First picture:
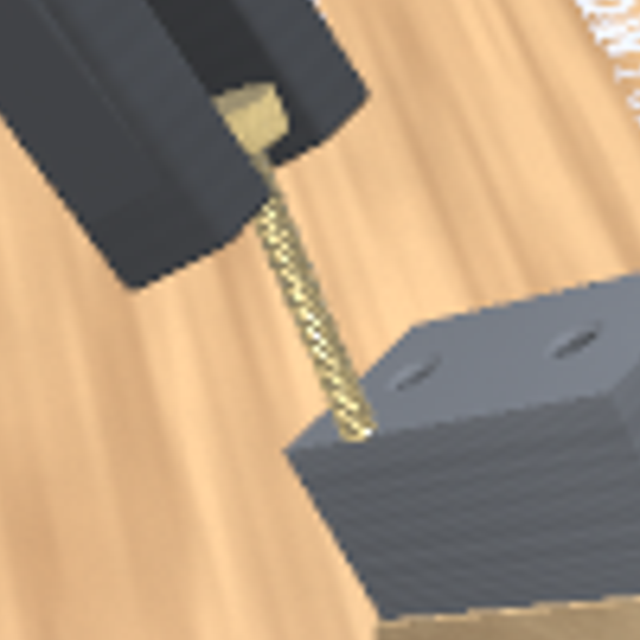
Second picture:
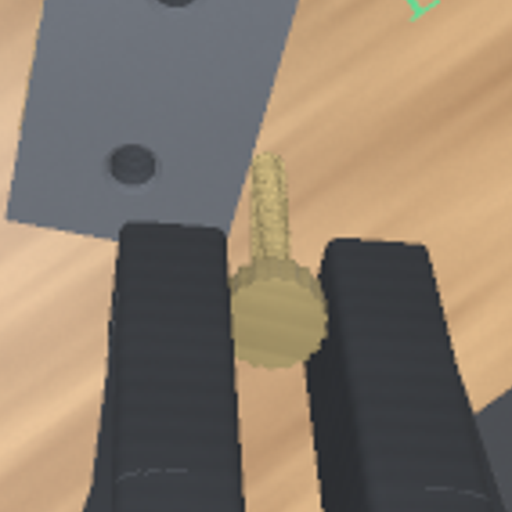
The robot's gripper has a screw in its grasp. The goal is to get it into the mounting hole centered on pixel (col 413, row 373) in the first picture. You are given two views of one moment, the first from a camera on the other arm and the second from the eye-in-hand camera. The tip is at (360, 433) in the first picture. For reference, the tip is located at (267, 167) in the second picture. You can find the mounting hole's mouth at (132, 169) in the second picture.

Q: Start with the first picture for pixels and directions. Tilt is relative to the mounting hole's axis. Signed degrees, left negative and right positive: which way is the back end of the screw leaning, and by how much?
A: +6.7°
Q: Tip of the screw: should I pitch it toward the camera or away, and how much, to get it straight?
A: Toward, 2.4°
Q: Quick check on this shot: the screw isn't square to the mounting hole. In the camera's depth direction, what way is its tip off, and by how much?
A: Away from the camera, 2.4°
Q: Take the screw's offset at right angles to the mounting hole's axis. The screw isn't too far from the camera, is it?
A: No, it isn't.
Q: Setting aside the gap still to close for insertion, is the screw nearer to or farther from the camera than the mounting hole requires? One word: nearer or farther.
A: nearer
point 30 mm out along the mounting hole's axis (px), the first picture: (271, 107)
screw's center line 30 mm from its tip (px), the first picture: (240, 142)
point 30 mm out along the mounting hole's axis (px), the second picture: (119, 337)
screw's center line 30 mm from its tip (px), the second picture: (272, 304)
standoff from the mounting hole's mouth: 1.3 mm
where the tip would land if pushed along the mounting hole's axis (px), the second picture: (267, 161)
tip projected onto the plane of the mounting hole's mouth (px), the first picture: (366, 444)
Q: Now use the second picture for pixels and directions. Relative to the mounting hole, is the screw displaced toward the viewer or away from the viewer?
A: Toward the viewer
